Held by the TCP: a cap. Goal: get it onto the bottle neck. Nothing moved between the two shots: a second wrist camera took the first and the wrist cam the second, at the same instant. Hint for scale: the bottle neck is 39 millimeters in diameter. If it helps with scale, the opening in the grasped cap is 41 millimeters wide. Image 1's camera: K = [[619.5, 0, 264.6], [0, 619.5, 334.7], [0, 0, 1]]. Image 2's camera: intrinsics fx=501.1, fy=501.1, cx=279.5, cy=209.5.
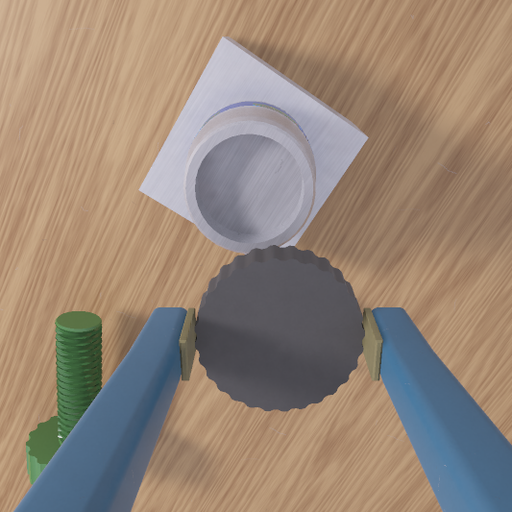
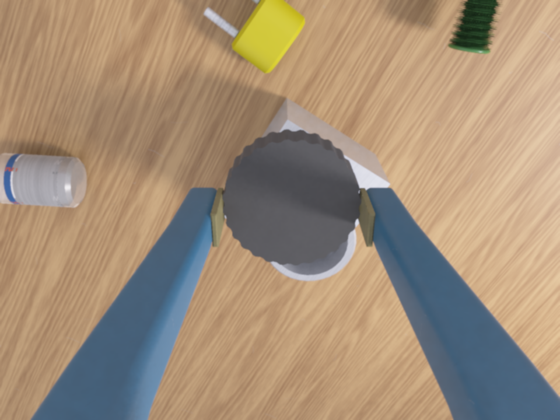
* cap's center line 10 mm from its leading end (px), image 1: (279, 337)
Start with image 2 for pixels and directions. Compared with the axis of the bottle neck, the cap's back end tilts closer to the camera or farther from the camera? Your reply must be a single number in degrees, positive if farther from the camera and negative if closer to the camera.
0
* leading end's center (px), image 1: (278, 322)
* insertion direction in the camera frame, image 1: [-0.01, -0.43, 0.90]
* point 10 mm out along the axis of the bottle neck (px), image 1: (248, 198)
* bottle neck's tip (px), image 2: (309, 242)
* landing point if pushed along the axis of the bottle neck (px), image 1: (277, 293)
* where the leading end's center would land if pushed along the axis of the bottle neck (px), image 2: (290, 169)
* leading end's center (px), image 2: (291, 192)
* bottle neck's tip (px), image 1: (249, 190)
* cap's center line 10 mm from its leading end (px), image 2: (291, 204)
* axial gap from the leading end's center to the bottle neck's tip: 22.0 mm
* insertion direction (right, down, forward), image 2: [0.01, -0.43, 0.90]
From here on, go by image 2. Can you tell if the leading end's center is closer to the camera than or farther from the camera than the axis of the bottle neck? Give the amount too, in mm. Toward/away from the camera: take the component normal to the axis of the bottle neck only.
32.9 mm closer
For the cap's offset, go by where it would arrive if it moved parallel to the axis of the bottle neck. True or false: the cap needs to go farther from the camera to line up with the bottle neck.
True
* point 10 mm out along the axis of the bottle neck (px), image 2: (310, 255)
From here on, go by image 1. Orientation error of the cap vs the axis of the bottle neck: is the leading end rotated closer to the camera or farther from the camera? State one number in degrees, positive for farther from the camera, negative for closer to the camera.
0
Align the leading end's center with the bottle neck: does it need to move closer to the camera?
yes
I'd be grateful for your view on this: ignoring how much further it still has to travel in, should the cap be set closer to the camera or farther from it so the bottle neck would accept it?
closer
